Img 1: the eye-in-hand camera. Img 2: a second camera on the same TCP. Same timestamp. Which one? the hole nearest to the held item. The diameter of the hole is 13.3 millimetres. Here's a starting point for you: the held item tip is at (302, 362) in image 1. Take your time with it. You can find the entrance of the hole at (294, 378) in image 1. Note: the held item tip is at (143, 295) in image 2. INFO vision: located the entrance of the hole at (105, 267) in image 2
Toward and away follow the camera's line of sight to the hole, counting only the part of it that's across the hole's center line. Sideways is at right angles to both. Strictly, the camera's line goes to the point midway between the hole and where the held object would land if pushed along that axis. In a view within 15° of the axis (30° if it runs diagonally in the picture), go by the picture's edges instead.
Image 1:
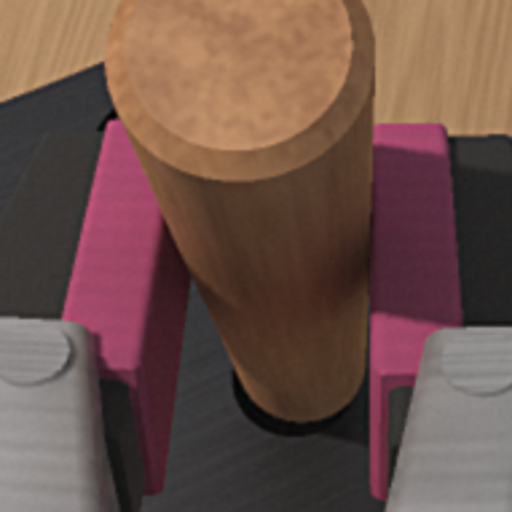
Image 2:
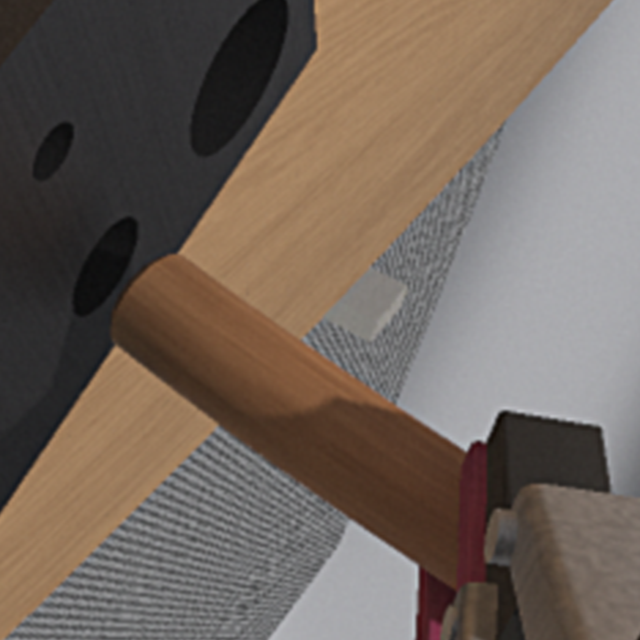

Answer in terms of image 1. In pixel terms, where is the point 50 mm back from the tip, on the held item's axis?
(275, 232)
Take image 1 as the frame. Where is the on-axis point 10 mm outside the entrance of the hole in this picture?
(290, 346)
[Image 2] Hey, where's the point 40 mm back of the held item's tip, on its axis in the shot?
(431, 500)
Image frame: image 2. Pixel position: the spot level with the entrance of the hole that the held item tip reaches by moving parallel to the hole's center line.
(105, 273)
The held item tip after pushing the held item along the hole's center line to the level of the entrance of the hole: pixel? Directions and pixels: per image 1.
(304, 378)
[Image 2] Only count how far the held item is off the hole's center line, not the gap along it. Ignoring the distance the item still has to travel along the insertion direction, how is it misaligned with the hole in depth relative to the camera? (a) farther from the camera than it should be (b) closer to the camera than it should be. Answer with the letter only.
a
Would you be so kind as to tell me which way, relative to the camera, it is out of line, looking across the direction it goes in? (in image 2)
Away from the camera
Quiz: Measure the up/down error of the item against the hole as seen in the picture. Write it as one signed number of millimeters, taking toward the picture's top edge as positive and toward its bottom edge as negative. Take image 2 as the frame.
-1 mm
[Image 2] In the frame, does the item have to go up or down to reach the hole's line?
It has to go up in the frame.
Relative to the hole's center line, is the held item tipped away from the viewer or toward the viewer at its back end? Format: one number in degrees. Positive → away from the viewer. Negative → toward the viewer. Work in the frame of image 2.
-6
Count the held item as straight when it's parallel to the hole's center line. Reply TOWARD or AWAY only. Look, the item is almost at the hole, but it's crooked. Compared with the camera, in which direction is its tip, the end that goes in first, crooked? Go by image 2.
AWAY
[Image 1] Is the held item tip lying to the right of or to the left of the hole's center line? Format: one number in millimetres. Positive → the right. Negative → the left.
1
